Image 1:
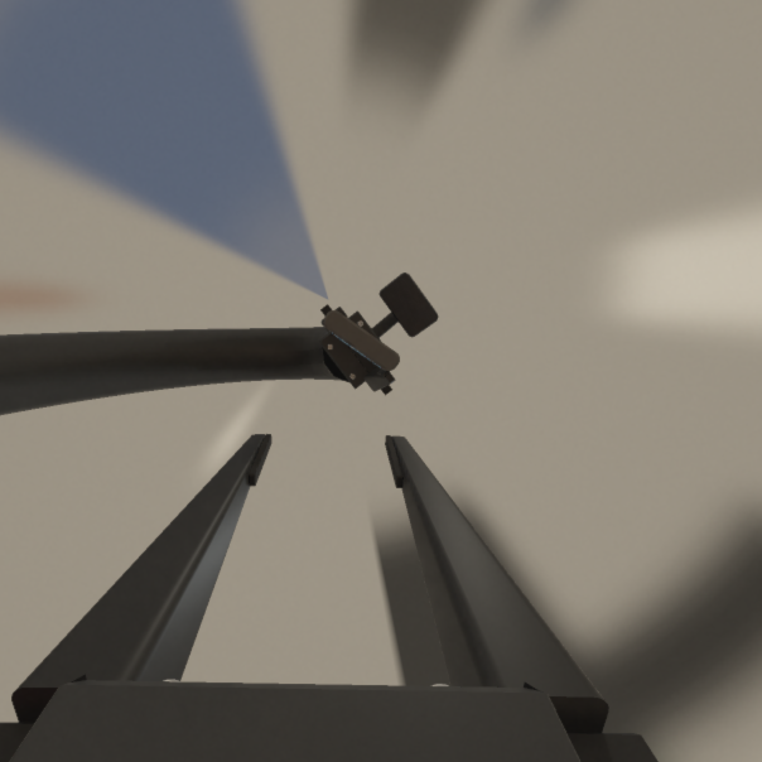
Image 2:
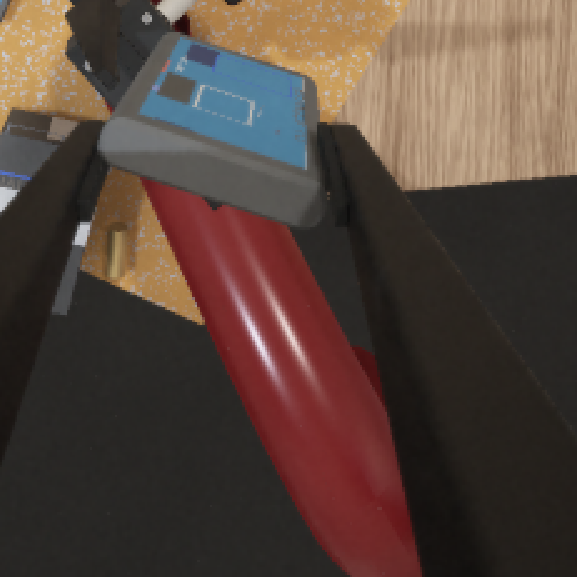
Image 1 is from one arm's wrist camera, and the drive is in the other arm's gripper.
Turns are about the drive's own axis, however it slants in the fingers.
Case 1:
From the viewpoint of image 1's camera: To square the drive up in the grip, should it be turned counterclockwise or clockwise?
clockwise
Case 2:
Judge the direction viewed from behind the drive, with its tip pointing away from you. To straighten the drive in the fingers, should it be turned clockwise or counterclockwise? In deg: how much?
counterclockwise, 17.3°
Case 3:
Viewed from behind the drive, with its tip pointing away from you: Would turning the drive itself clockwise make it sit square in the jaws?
no
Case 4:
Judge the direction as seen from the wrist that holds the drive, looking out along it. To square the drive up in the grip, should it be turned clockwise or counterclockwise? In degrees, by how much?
counterclockwise, 17.3°
